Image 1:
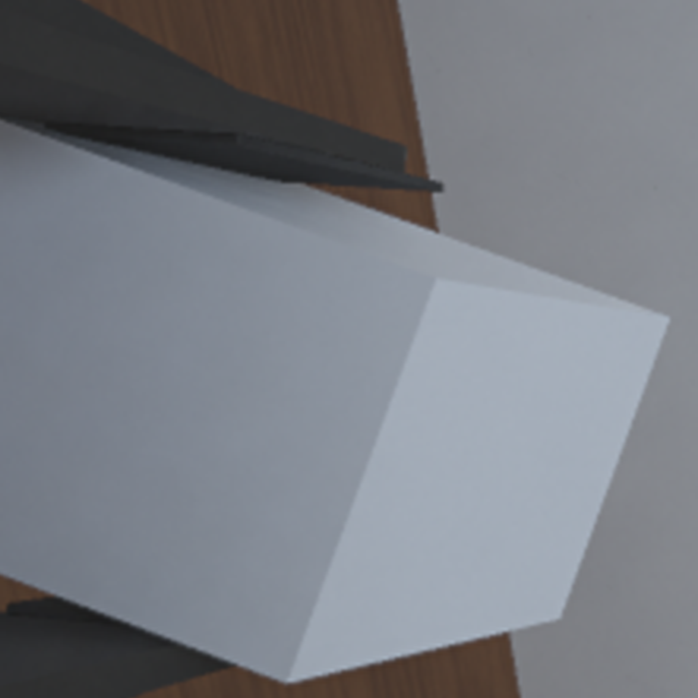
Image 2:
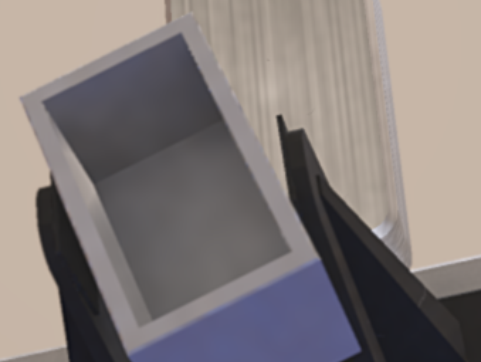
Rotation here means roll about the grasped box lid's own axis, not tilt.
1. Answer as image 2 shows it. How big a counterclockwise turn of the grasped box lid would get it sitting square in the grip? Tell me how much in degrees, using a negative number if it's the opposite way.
-16
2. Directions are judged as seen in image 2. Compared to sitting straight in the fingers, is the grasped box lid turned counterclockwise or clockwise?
Counterclockwise
